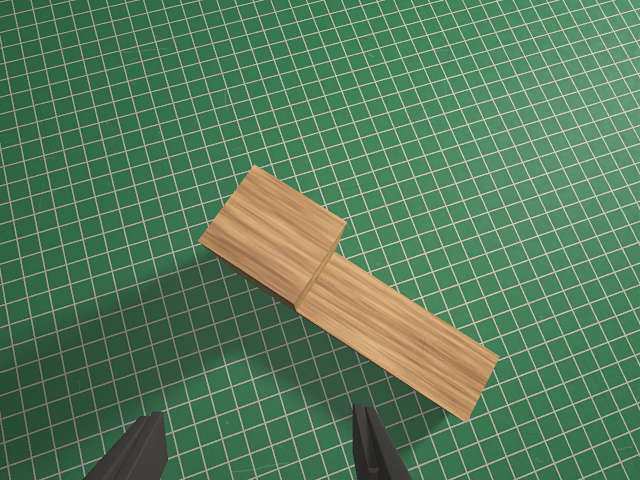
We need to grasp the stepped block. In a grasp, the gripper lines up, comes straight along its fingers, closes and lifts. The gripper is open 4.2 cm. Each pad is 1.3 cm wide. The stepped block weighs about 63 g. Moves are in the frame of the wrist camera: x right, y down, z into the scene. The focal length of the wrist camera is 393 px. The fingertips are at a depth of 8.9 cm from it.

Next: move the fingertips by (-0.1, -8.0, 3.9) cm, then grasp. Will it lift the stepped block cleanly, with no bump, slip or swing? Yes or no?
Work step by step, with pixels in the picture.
Open fingertips: (209, 127) and (338, 126)
Their height above the table: 6.3 cm
Way in: clear.
Between the pads: nothing. They close 0.5 cm to the side of it.
Answer: No
